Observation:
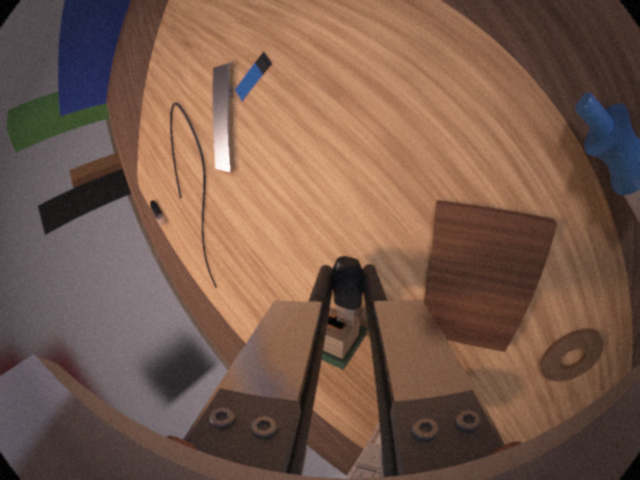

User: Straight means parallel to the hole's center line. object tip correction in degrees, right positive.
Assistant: -2
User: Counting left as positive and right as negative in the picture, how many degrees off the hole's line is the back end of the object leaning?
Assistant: 2°
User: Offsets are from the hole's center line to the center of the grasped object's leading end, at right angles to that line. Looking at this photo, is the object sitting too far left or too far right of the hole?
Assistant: It's sitting too far right.
